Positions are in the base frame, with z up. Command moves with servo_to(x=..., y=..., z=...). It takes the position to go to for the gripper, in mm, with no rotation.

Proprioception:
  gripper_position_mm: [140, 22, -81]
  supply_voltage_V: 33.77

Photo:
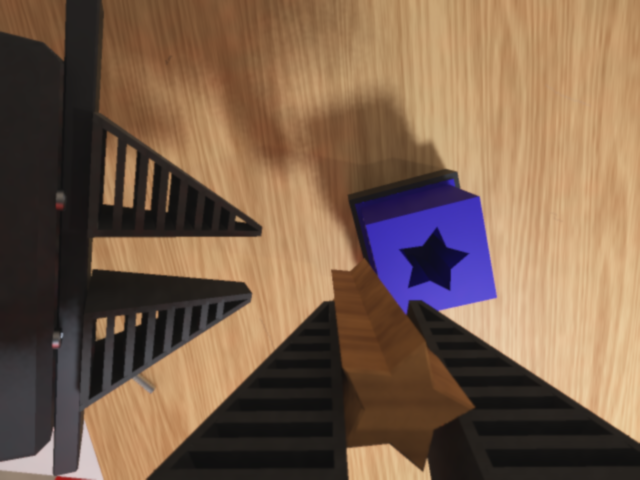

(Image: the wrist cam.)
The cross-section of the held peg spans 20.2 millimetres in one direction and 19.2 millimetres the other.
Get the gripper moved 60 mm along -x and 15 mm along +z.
servo_to(x=80, y=22, z=-66)
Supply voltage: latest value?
33.77 V
